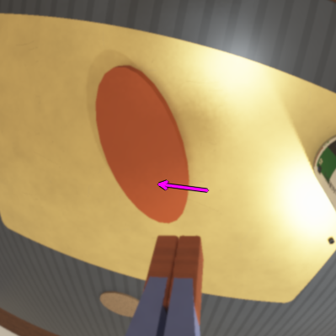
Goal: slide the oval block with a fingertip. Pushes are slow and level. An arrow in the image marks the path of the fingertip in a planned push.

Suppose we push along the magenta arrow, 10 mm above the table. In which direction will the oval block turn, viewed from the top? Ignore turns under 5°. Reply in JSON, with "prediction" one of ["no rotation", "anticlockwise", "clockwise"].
{"prediction": "clockwise"}

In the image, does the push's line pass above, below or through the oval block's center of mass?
Below it

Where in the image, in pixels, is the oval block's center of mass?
(143, 152)

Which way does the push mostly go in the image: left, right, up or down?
left

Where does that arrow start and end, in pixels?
From (206, 190) to (159, 184)
